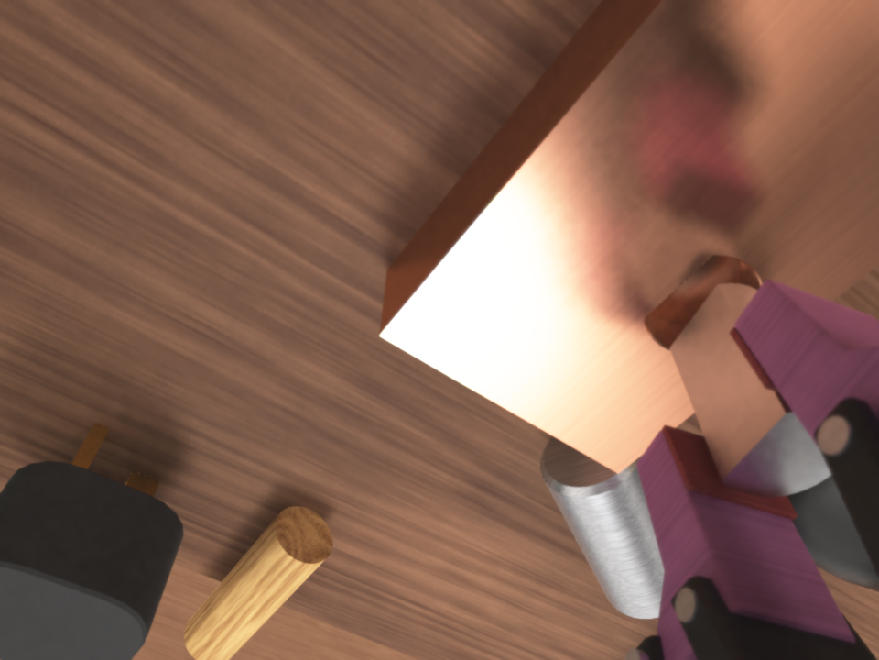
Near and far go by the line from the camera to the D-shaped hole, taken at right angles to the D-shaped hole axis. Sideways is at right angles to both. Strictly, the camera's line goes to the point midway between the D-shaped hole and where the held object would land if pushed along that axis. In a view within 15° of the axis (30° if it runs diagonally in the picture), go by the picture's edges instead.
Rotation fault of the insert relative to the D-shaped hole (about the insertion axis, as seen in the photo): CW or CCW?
CCW
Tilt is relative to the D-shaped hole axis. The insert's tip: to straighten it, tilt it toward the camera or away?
Away, by 3°.
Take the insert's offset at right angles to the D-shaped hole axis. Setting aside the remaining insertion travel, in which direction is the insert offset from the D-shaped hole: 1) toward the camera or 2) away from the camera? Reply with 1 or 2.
2
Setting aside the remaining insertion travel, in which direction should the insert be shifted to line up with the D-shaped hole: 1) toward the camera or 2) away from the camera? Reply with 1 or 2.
1
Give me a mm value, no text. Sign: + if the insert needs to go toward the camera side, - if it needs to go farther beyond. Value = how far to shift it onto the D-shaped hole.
1.5
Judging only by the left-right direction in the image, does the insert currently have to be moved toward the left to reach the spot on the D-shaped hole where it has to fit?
Yes
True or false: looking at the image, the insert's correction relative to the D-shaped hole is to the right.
False
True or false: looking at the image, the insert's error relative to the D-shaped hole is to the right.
True
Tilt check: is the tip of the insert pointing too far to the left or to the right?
right
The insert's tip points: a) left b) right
b
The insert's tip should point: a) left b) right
a
